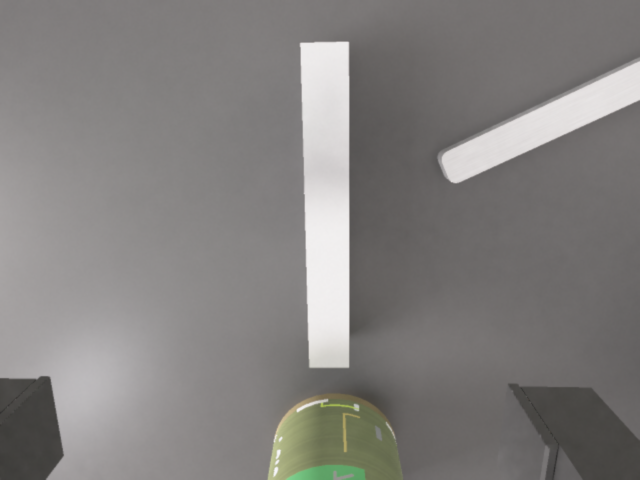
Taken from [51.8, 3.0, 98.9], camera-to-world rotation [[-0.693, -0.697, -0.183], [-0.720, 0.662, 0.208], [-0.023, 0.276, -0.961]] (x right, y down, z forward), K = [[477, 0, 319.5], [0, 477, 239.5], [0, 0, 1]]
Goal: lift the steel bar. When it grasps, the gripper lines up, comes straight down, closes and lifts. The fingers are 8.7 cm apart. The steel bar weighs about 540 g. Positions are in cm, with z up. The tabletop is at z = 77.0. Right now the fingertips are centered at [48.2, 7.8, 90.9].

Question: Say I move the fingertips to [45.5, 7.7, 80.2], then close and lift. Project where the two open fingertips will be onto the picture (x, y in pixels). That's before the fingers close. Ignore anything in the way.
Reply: [251, 294] and [458, 297]

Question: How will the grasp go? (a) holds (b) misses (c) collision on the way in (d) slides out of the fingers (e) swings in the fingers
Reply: b

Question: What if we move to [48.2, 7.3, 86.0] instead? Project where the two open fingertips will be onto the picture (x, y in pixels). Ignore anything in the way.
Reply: [160, 300] and [458, 304]

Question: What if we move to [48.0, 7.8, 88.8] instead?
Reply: [113, 368] and [478, 374]

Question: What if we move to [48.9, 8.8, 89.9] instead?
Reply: [31, 394] and [429, 400]

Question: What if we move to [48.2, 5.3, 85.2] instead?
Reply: [214, 247] and [505, 250]

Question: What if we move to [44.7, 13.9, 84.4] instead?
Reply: [131, 461] and [367, 466]

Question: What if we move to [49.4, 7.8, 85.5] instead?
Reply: [125, 280] and [415, 283]
